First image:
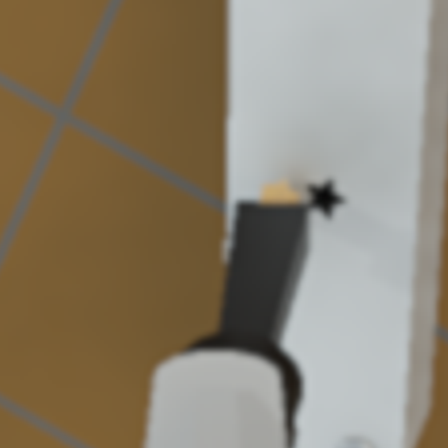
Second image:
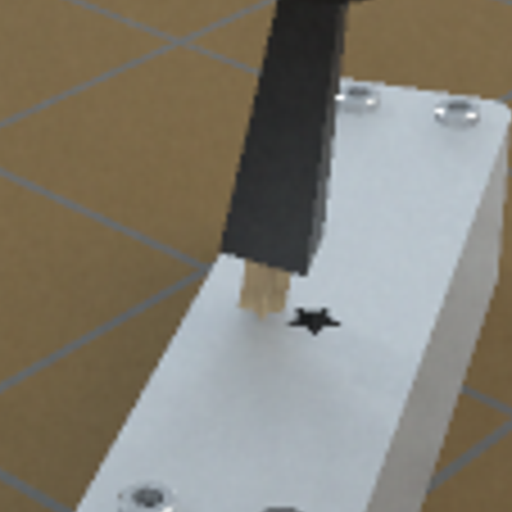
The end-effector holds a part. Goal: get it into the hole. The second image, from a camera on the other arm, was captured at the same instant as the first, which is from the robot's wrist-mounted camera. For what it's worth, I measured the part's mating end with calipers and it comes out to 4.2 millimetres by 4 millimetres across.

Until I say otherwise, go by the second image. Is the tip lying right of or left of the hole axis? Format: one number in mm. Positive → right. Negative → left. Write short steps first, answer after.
Tip at [261, 304], hole at [313, 320]
Gap along the axis ≈ 0.6 mm
Pushed straight in, it lands at [260, 310]
Its miss has a component of 53.4 px left
Scale that way ≈ 11.22 px/mm
Offset = 53.4 / 11.22 = 4.8 mm
Answer: -4.8
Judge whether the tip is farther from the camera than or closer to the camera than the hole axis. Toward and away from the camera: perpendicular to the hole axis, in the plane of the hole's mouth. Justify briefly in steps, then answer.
The second image: tip at [261, 304], hole at [313, 320]
The first image: tip at [279, 193], hole at [324, 198]
Let g be the gap along the axis, d the offset away from the second image's camera, and s the offset to the right in the second image
s ≈ -4.8 mm
In the second image it looks 1.1 mm out along the axis: 0.85 g + 0.53 d + 0.01 s = 1.1
In the first image it looks 2.4 mm out along the axis: 0.39 g - 0.66 d - 0.64 s = 2.4
Solving: g = 0.5 mm, d = 1.3 mm
Answer: farther
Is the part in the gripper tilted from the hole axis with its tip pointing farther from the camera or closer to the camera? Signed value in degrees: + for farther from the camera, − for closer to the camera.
+11
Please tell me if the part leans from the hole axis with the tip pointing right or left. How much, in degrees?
left, 6 degrees
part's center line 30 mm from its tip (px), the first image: [248, 340]
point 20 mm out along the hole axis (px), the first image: [280, 261]
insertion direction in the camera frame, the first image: [0.27, -0.40, 0.88]
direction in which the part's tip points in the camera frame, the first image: [0.13, -0.55, 0.83]
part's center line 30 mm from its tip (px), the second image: [306, 35]
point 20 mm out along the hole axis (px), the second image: [322, 119]
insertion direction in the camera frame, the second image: [-0.02, 0.91, 0.42]
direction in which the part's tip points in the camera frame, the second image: [-0.12, 0.80, 0.59]
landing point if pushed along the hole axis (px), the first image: [280, 192]
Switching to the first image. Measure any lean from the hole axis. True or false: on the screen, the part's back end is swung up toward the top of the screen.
False
